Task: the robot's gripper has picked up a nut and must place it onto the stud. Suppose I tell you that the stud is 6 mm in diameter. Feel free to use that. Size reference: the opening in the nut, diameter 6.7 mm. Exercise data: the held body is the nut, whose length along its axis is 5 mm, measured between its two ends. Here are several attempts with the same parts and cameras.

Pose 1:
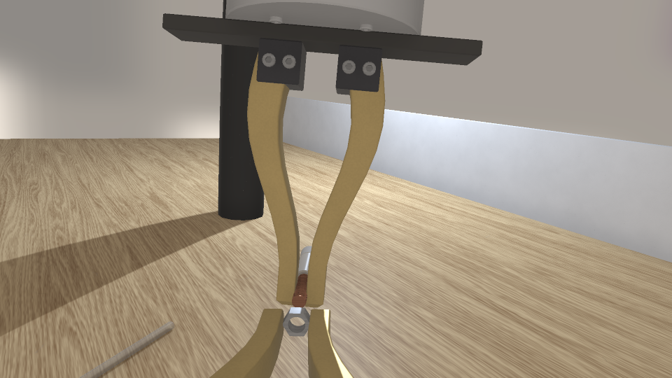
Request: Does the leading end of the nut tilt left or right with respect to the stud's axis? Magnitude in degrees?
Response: 1° right
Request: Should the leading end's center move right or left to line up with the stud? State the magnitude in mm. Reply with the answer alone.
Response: 1.1 mm left
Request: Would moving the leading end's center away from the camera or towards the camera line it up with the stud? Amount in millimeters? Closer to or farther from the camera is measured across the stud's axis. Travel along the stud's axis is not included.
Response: 3.1 mm towards
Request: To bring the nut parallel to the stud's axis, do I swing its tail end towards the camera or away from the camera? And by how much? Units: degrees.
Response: 1° towards
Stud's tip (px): [298, 302]
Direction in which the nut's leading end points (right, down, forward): [0.04, -0.24, 0.97]

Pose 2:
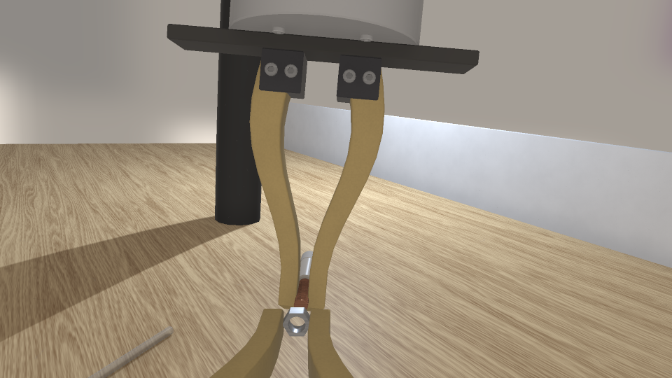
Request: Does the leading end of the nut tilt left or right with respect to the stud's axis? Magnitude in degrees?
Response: 0°
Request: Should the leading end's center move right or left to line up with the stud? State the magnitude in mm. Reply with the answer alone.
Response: 0.2 mm right
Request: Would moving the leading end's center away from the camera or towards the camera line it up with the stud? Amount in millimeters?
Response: 0.1 mm towards
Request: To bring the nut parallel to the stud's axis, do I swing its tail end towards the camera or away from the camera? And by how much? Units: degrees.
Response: 0°
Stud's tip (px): [300, 306]
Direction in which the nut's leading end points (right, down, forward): [0.01, -0.21, 0.98]
